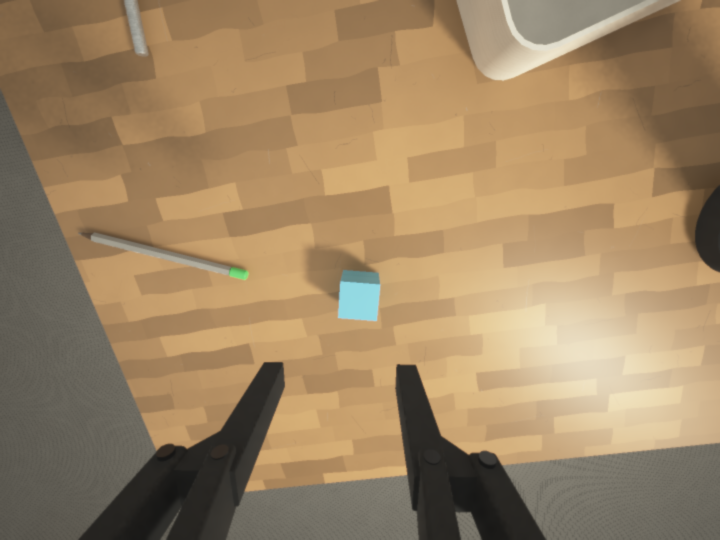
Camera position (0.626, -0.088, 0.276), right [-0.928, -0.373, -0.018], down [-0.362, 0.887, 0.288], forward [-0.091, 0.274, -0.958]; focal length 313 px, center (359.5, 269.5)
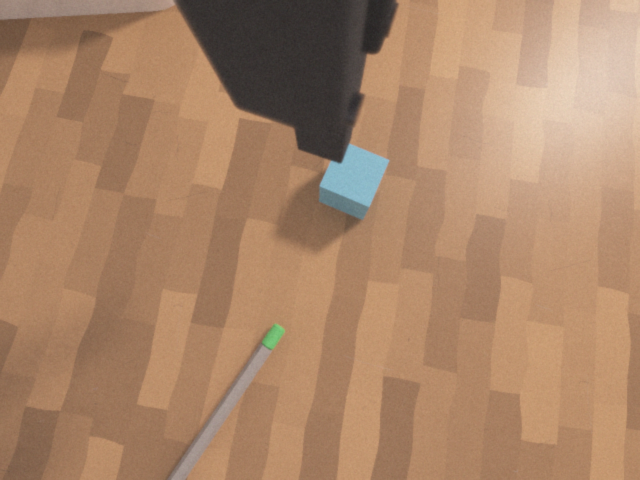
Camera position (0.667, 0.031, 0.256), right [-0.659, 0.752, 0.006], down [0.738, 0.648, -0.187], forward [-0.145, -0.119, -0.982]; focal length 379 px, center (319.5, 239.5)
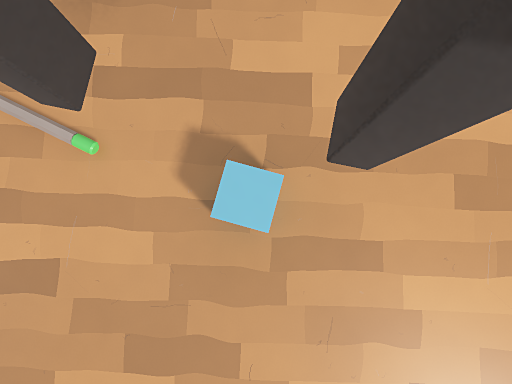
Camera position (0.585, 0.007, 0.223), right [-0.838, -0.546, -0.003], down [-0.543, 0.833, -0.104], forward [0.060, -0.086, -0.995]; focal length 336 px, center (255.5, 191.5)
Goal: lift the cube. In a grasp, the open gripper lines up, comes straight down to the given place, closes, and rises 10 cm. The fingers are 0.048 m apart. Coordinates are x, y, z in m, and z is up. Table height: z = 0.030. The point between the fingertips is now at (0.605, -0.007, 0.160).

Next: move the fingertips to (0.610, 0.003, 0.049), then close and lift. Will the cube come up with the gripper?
No

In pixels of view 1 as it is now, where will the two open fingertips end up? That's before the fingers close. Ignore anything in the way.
(310, 296) and (372, 297)

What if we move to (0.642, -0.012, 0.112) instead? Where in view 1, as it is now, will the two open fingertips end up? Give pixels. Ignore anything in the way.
(247, 294) and (331, 295)

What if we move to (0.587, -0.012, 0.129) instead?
(335, 342) and (426, 343)

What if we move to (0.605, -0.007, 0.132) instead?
(297, 342) and (390, 343)

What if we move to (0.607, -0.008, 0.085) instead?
(310, 304) and (383, 305)
